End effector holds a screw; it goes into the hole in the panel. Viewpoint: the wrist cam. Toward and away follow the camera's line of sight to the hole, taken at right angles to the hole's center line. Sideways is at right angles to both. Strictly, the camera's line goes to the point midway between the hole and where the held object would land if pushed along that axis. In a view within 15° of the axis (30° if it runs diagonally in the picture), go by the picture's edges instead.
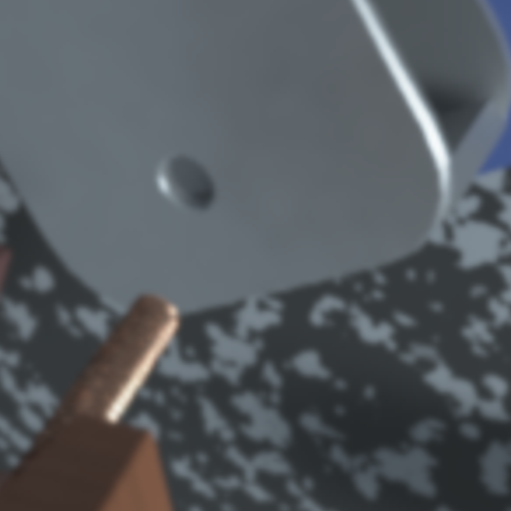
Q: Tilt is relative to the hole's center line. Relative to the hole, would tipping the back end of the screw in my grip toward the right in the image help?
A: No

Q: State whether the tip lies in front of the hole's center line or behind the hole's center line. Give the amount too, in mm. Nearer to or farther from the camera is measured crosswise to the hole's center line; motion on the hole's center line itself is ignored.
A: 3.1 mm behind

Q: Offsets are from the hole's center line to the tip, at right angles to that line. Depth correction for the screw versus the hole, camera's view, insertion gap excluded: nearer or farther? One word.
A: nearer

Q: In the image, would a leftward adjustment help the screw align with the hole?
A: Yes

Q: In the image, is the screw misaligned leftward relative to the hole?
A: No
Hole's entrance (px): x=186, y=183
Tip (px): x=157, y=312
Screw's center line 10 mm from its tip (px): x=105, y=386
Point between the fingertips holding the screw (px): x=43, y=496
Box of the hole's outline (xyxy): [161, 157, 212, 209]
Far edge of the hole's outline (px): x=172, y=198
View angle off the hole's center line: 44.2 degrees
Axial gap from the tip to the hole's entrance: 10.5 mm
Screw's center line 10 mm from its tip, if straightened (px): x=93, y=382
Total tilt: 5.7 degrees
